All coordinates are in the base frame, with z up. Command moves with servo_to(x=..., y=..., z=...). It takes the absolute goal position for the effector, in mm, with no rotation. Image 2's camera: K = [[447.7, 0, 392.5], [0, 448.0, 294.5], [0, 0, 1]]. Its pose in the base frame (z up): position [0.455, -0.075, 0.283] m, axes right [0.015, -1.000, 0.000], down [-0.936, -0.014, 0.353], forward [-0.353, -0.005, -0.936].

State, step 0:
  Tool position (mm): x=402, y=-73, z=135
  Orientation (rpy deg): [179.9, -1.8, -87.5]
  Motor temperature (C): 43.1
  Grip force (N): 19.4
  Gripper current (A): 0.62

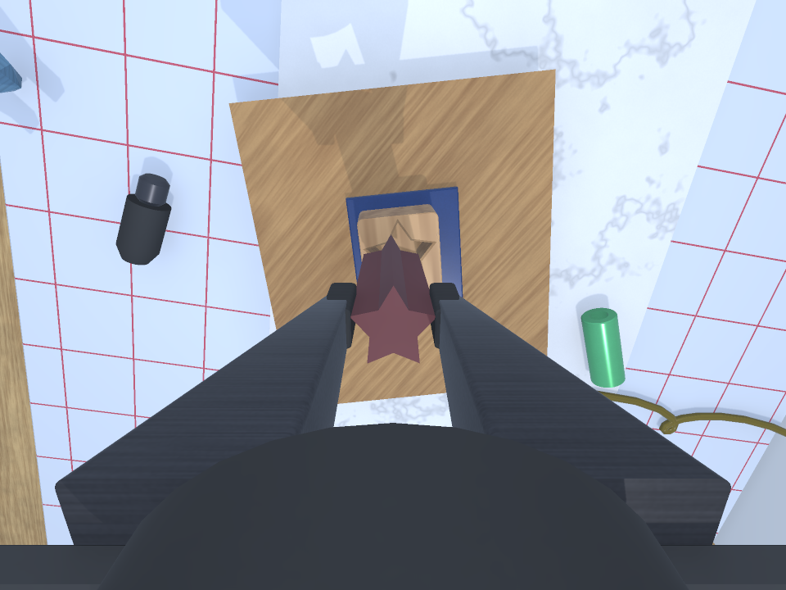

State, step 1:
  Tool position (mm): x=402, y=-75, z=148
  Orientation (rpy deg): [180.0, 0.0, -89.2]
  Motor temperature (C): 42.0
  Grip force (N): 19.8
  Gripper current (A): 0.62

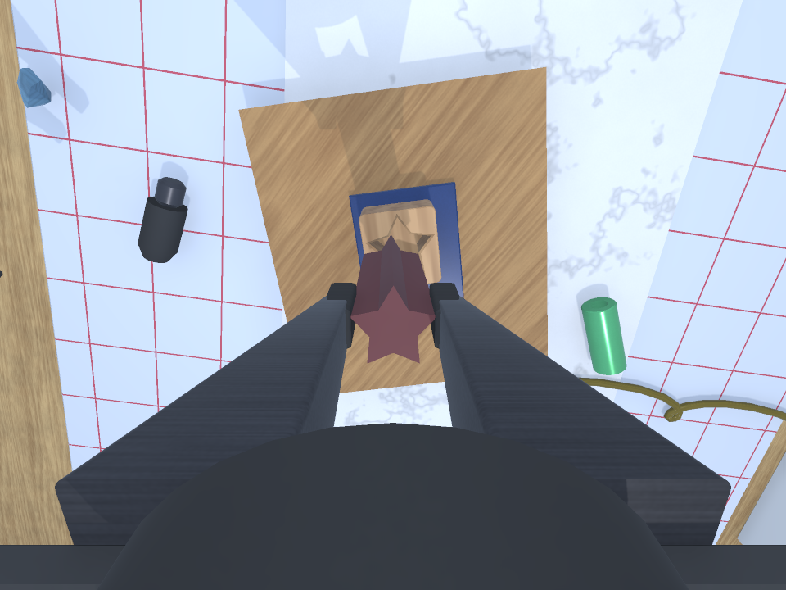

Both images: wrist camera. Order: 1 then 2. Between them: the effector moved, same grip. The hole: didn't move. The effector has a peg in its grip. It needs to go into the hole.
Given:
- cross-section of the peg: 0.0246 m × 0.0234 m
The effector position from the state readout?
x=402, y=-75, z=148
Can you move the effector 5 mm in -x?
servo_to(x=397, y=-75, z=148)
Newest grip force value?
19.8 N
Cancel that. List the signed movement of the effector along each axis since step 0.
x=0, y=-2, z=13
